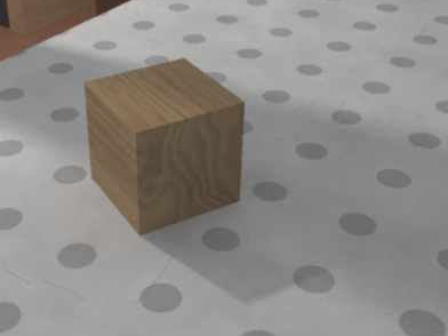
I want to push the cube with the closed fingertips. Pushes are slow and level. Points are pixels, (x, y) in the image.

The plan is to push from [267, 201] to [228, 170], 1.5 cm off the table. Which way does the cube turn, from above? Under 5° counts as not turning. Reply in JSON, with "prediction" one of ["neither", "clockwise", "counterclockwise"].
{"prediction": "counterclockwise"}
